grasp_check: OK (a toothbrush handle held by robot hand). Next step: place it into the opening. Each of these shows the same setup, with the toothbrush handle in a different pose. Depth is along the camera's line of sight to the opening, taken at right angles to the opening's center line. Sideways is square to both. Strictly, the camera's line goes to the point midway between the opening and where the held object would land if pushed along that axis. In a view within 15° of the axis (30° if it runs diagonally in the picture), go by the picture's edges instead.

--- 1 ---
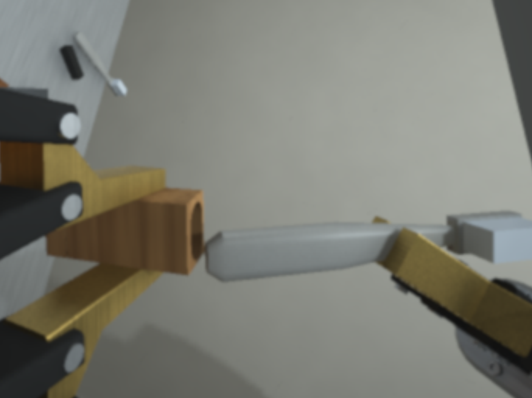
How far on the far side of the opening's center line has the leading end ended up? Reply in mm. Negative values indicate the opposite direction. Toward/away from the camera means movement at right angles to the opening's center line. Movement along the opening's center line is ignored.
+3
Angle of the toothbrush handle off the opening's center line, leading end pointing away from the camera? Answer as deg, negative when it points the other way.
-26
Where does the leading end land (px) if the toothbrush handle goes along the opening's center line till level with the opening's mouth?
[197, 256]

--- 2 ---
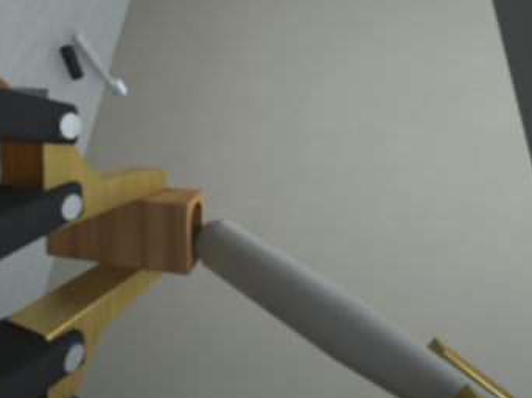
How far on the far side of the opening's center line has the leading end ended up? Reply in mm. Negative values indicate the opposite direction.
0
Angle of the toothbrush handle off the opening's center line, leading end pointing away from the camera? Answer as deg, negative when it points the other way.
+9
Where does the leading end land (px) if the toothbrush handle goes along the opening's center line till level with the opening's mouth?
[197, 233]

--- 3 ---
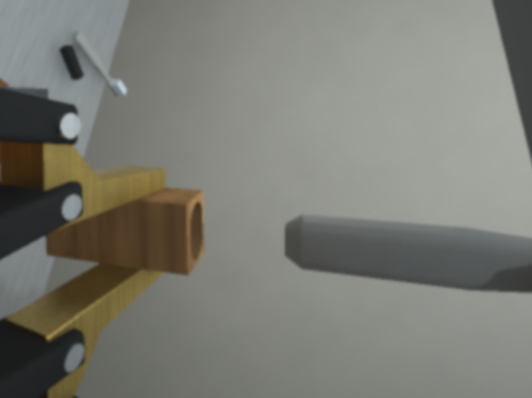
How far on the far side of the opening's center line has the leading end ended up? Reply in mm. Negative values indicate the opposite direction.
0
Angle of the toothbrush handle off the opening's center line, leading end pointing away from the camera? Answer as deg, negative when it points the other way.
0
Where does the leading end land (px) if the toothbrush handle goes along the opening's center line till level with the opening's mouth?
[196, 230]

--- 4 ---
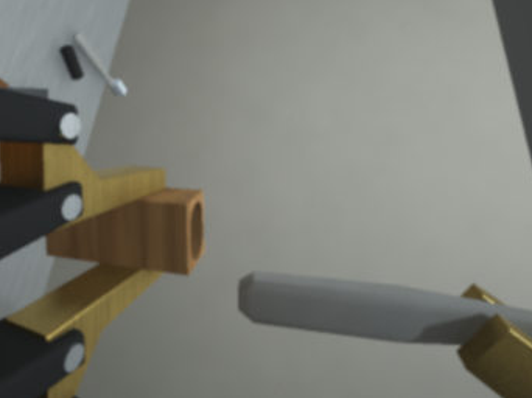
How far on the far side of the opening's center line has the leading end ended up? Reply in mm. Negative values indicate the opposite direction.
+10
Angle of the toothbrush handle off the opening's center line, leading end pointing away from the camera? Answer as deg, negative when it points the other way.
-3
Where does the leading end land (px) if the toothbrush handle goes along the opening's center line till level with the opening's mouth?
[200, 288]

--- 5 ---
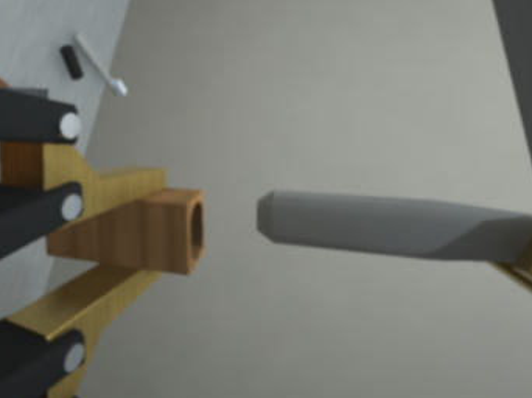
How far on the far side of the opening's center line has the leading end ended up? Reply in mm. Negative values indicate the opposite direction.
-2
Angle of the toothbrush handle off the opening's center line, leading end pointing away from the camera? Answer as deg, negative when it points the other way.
0
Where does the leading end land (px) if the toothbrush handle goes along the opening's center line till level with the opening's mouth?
[196, 209]
